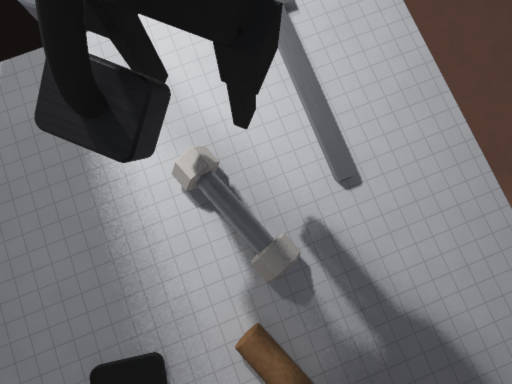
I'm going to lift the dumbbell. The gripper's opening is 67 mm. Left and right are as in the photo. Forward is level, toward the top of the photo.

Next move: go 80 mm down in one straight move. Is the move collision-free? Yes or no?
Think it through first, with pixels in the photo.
Path of the gripper's tip: (200, 99) to (212, 131)
Height above the table: 113 mm to 33 mm
Nothing is in the way.
Answer: Yes
